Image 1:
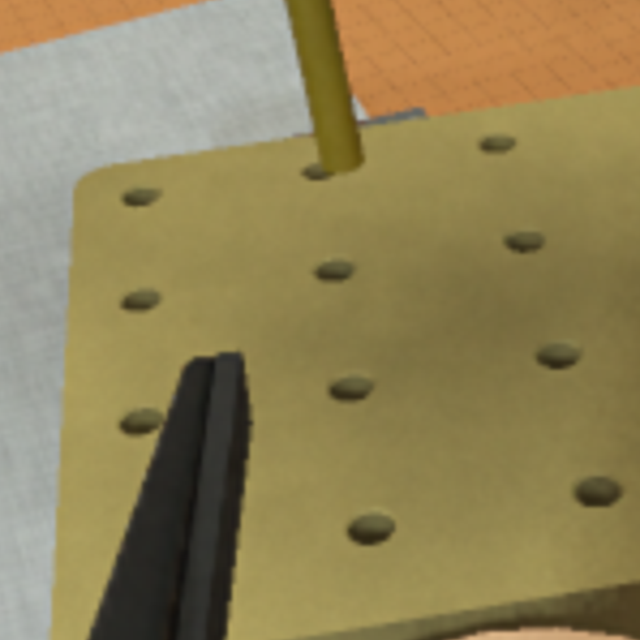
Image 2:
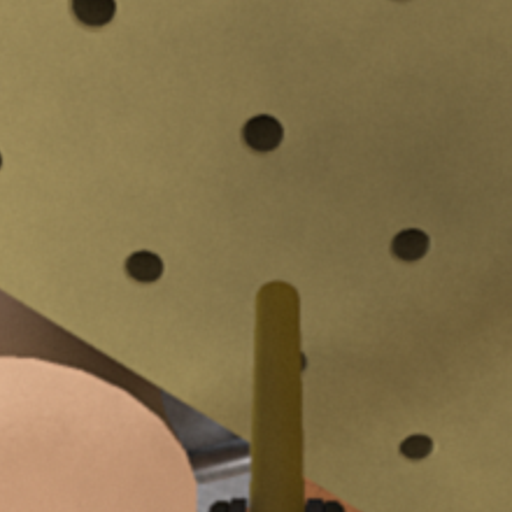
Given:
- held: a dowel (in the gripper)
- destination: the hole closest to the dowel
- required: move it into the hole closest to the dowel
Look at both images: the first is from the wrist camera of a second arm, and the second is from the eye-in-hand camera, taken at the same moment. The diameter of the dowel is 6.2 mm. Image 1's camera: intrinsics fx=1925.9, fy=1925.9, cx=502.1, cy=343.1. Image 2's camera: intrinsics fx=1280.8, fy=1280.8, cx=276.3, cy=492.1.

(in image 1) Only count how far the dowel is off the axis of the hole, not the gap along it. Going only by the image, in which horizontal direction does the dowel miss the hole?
Rightward

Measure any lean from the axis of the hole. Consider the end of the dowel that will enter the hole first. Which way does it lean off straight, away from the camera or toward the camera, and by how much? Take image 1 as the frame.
Toward the camera, 3.3°

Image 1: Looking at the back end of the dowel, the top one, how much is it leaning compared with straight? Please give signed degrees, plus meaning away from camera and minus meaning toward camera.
+3.3°

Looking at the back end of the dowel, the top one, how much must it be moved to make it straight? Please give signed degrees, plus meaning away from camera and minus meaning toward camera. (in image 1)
-3.3°

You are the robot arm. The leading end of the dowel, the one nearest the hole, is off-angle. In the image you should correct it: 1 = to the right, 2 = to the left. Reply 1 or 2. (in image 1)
2

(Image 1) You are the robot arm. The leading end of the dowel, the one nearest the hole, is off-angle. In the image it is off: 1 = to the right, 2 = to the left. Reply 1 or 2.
1

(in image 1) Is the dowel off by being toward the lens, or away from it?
Toward the lens, 1.4 mm.

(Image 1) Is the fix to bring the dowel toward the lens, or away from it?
Away from the lens, 1.4 mm.

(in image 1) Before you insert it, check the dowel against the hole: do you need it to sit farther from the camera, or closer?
Farther
